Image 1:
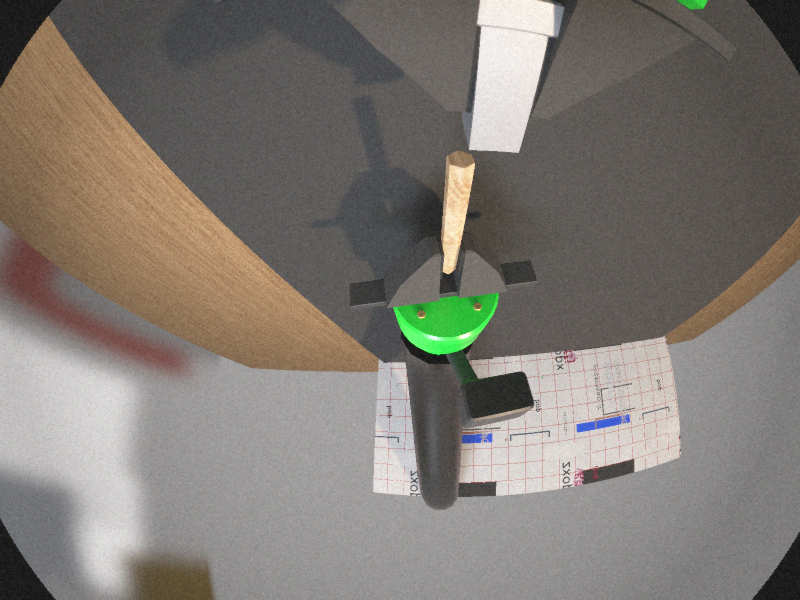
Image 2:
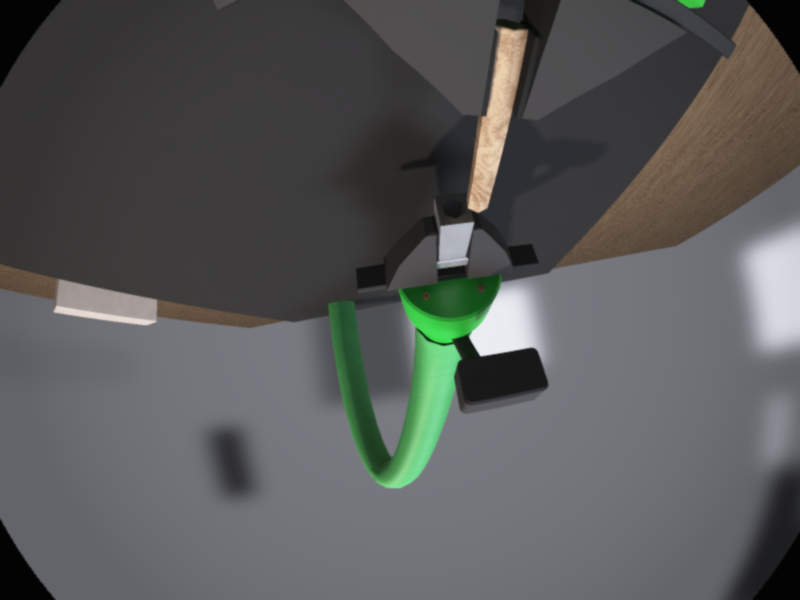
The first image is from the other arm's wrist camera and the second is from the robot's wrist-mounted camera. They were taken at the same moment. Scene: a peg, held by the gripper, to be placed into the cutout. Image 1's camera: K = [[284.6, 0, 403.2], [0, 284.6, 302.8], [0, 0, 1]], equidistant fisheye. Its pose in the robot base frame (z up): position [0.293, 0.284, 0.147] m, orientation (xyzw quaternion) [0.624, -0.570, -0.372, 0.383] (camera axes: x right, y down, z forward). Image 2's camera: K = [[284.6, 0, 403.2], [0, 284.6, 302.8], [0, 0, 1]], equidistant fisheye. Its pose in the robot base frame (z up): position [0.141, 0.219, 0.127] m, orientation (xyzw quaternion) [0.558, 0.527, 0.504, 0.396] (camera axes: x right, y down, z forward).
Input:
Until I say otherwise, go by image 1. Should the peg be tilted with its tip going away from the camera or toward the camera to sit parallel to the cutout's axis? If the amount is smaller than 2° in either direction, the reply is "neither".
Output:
neither
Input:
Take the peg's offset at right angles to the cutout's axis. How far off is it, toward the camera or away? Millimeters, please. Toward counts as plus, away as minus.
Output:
+5.7 mm
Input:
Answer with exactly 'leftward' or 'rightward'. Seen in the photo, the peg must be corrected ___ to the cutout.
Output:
rightward
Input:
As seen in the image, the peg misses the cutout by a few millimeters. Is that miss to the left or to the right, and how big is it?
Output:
To the left, 7.7 mm
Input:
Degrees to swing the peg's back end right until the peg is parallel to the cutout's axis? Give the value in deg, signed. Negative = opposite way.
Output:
0
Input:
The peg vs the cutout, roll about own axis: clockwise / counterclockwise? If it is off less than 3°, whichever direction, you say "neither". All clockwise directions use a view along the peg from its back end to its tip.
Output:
clockwise
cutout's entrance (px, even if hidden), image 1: x=489, y=134
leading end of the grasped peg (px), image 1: x=460, y=159
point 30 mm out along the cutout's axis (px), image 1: x=477, y=196
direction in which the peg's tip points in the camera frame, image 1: [-0.07, -0.33, -0.94]
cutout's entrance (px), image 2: x=453, y=208
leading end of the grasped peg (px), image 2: x=476, y=203
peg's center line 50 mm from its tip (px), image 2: x=495, y=106
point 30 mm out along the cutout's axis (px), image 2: x=458, y=163
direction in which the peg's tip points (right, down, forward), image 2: [0.09, 0.27, 0.96]
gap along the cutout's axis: 7.5 mm
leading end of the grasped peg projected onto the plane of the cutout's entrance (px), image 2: x=474, y=213
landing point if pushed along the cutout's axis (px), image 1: x=462, y=140
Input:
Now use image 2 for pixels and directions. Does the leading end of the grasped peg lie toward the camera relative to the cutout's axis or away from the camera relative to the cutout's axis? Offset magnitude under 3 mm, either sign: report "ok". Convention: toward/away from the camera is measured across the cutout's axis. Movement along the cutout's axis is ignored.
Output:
ok
